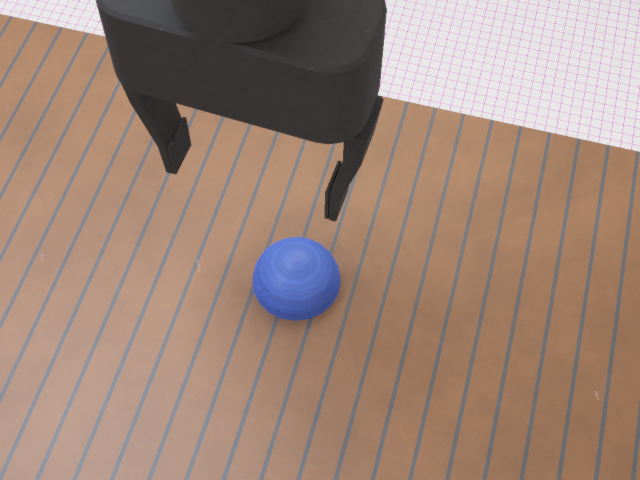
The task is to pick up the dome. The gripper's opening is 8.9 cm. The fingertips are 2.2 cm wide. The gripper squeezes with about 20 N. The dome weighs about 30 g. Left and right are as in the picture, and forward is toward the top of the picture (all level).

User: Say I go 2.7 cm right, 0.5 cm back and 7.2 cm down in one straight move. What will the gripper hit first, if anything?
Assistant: Nothing
